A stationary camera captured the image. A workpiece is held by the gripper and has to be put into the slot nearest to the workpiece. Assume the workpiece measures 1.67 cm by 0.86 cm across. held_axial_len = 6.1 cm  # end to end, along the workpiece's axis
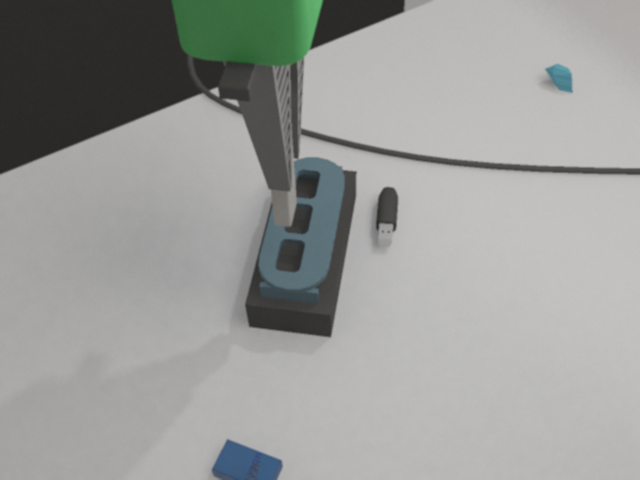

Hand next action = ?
It's lined up and straight, so slide it straight in.
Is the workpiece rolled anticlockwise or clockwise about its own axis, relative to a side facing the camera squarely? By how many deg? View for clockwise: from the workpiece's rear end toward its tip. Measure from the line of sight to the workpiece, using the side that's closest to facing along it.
clockwise, 15°
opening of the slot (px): (290, 255)
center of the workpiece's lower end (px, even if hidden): (285, 213)
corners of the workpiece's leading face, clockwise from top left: (281, 201), (295, 202), (290, 226), (275, 224)
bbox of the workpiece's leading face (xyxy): [275, 201, 295, 226]
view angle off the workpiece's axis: 40°
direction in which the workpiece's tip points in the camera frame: [0.02, 0.61, 0.79]
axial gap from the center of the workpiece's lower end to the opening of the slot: 37 mm
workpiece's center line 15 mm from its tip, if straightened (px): (283, 194)
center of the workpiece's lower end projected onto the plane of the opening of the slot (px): (289, 257)
